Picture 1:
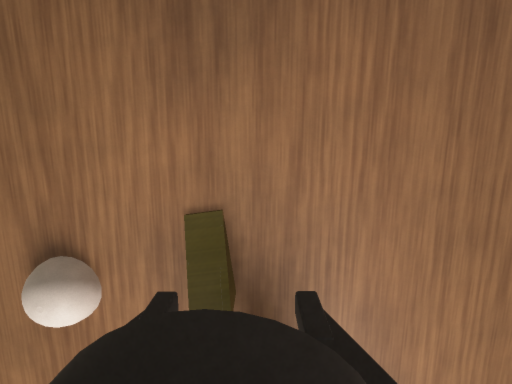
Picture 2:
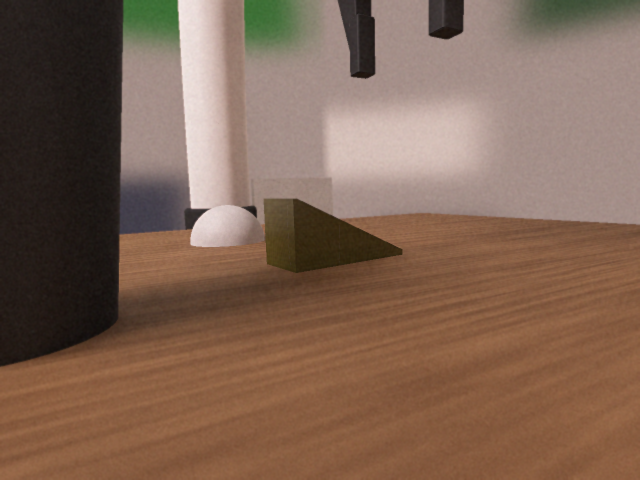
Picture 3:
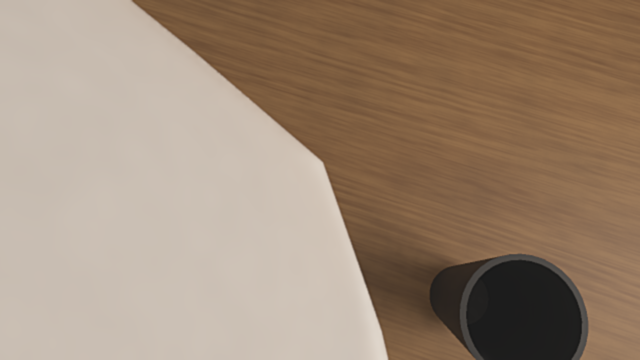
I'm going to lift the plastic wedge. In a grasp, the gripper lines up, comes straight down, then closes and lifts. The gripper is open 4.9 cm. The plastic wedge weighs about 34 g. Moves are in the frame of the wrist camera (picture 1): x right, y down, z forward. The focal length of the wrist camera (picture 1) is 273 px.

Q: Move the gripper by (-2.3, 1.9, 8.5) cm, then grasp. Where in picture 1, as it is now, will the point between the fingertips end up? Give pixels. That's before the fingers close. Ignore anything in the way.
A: (212, 282)

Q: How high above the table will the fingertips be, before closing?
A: 1.6 cm

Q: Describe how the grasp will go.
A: It's held firmly, and lifts cleanly.

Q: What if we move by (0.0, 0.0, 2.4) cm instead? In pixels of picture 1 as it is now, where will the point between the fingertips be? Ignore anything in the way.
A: (239, 283)

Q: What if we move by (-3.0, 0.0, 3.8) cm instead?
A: (188, 275)

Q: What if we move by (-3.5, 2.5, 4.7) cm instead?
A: (183, 313)
